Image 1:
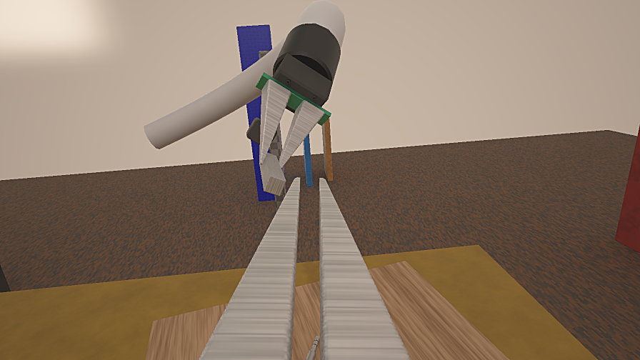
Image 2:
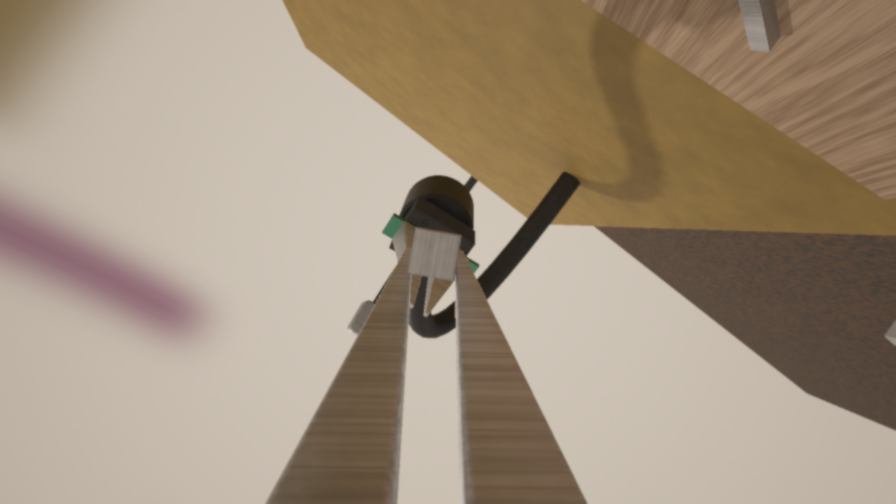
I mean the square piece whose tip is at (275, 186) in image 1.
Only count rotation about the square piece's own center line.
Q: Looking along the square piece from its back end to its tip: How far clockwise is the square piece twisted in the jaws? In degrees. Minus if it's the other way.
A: 9
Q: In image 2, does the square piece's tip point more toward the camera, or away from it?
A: Away
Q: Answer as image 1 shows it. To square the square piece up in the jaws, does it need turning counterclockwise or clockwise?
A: Clockwise
